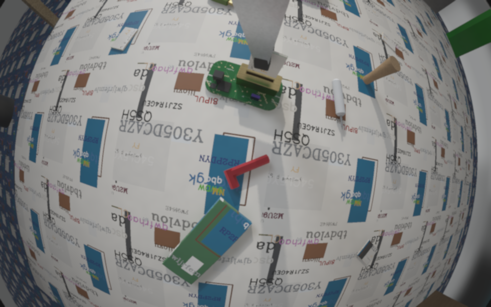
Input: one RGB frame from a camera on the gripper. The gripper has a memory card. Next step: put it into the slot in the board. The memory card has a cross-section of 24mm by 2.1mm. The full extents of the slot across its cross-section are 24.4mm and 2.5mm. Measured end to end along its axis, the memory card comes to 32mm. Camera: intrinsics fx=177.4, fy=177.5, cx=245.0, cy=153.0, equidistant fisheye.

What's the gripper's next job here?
It's lined up and straight, so guide it straight in.
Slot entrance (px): (260, 76)
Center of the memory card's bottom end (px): (261, 72)
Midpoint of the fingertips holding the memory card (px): (264, 60)
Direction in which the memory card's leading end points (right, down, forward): [-0.10, 0.04, 0.99]
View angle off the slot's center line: 29 degrees
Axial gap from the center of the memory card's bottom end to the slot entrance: 7 mm
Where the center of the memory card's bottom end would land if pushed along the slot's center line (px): (260, 76)
